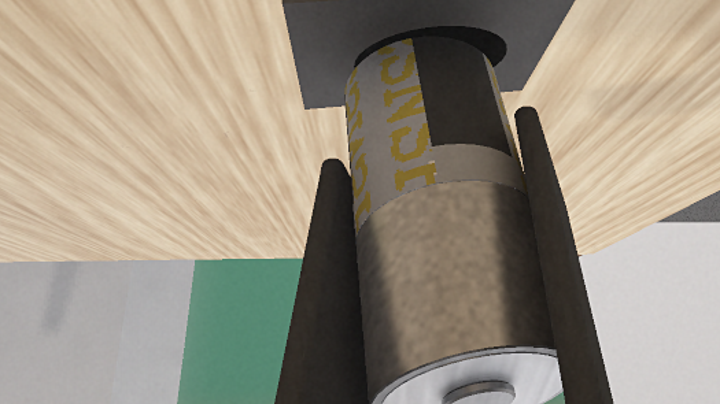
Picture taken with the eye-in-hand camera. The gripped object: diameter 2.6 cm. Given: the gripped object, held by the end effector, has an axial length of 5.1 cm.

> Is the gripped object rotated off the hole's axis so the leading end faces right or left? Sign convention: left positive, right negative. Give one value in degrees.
3
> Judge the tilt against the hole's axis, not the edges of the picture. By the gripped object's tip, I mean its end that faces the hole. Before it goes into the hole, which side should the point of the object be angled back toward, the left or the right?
It should be angled back toward the right.
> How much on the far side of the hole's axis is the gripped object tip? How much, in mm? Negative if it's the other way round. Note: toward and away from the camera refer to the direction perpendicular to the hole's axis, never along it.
0.8
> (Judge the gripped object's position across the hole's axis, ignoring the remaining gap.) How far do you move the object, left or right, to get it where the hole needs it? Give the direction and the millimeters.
2.5 mm right
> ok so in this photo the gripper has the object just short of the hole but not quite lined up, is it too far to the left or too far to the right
too far to the left
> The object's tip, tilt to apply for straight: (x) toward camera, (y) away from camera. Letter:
x
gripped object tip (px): (420, 89)
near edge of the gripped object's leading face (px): (411, 36)
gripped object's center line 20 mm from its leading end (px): (438, 187)
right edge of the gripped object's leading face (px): (494, 77)
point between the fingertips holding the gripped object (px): (447, 187)
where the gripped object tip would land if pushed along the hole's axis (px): (417, 64)
